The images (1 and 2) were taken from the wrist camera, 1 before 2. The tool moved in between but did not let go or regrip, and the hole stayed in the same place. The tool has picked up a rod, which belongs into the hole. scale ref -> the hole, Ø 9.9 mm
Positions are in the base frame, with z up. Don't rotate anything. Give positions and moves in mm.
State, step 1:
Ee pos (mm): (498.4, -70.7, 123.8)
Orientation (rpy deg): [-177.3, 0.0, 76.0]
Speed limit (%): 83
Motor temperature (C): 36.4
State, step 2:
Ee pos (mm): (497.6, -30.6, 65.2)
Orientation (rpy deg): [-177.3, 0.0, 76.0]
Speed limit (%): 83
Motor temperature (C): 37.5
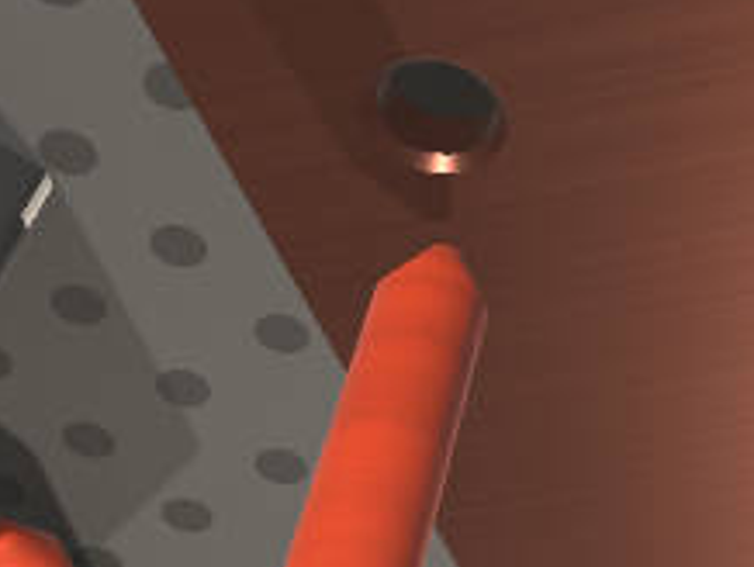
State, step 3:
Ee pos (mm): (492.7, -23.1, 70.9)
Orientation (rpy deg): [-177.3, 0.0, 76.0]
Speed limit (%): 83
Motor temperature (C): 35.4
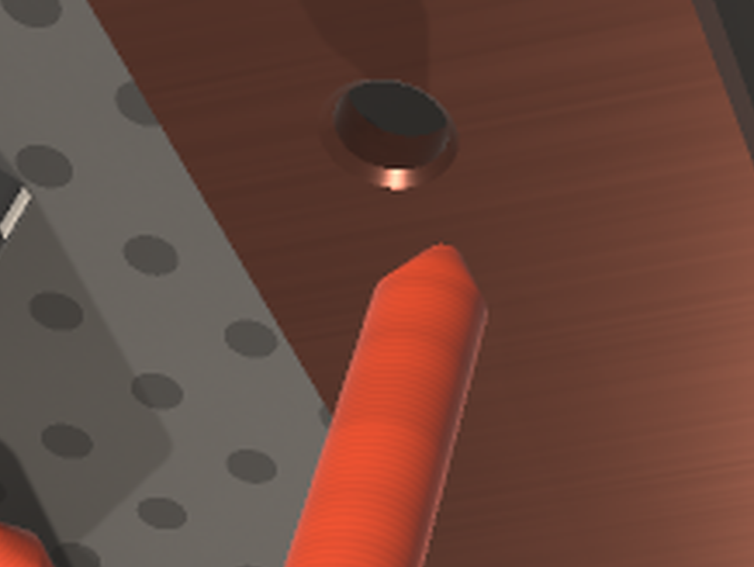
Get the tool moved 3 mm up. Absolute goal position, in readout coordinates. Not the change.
(492.7, -23.1, 73.9)
